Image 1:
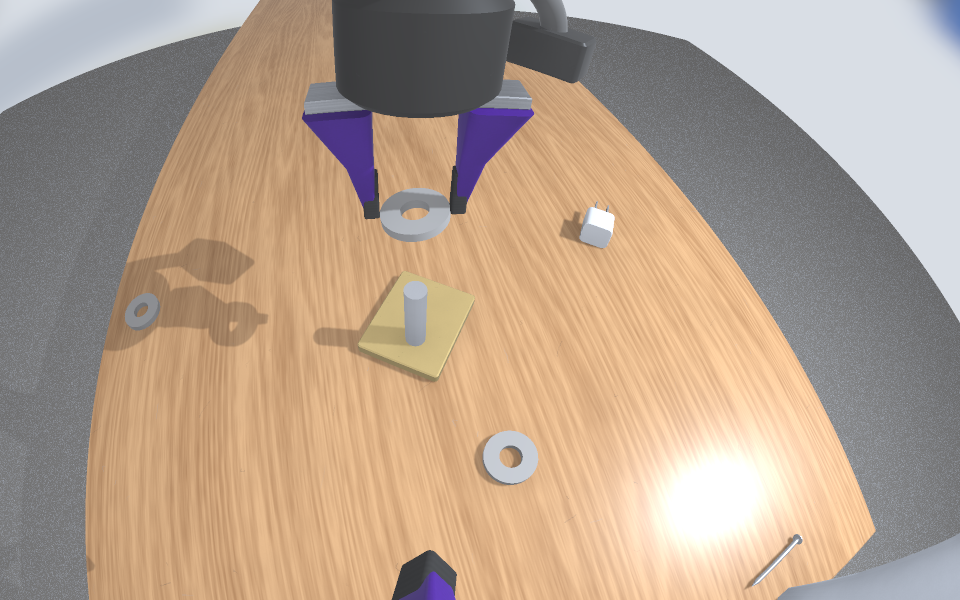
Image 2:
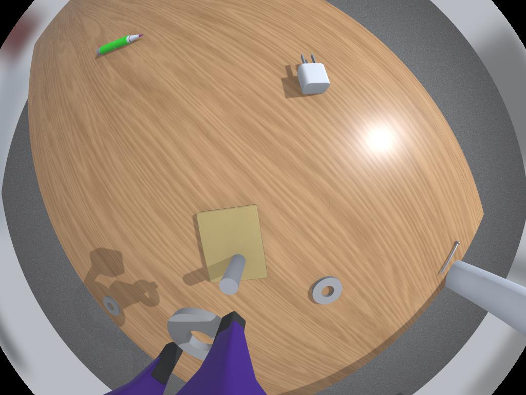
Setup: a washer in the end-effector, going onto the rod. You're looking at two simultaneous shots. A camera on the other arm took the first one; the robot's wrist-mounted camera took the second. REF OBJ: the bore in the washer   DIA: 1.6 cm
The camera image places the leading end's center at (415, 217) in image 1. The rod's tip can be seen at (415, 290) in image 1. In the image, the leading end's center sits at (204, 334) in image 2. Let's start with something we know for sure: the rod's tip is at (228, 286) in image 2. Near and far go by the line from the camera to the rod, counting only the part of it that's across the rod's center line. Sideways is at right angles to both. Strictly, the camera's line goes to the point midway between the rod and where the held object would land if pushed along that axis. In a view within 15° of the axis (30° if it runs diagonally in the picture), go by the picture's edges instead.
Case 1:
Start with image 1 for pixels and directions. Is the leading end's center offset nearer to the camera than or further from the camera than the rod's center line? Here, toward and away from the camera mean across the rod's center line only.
further

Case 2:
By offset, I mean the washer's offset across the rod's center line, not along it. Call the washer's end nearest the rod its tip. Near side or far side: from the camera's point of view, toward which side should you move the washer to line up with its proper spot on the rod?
Near side
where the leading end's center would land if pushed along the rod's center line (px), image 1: (414, 286)
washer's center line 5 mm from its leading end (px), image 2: (201, 340)
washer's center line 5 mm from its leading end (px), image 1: (414, 210)

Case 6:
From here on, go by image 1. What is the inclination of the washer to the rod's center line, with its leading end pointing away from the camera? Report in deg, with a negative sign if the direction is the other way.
0
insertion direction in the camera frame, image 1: [-0.11, 0.59, 0.80]
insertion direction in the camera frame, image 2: [0.01, -0.04, 1.00]
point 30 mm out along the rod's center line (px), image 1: (415, 258)
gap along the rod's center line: 59.1 mm
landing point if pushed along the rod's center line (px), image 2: (225, 283)

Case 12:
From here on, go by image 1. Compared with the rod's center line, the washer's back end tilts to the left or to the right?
left

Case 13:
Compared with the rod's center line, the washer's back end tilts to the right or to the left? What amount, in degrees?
left, 6°
